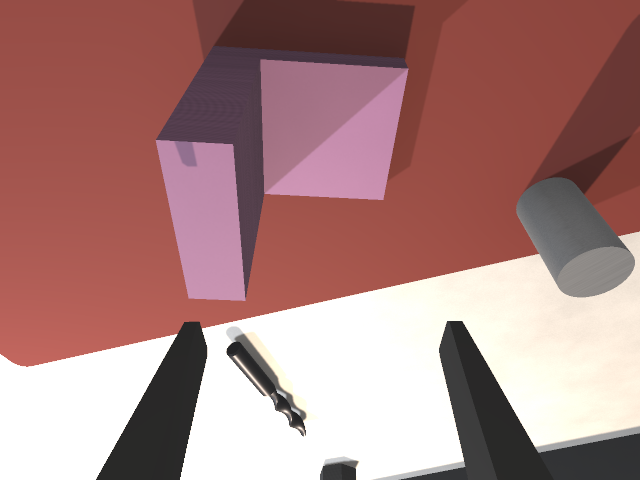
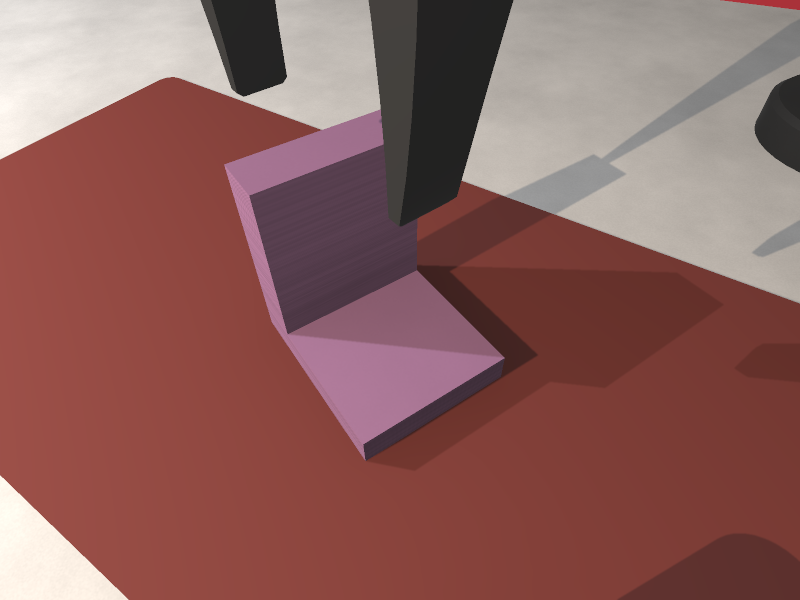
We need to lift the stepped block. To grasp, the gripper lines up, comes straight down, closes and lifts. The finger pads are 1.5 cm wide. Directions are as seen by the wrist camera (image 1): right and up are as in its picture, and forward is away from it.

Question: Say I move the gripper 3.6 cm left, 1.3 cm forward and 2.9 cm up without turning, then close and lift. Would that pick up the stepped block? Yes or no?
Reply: Yes

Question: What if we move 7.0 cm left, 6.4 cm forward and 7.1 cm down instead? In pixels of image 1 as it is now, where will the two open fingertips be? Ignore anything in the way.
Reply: [77, 469] and [231, 469]

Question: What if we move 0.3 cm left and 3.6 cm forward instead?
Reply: [221, 312] and [404, 312]

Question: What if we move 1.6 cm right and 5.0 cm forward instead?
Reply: [280, 306] and [447, 305]
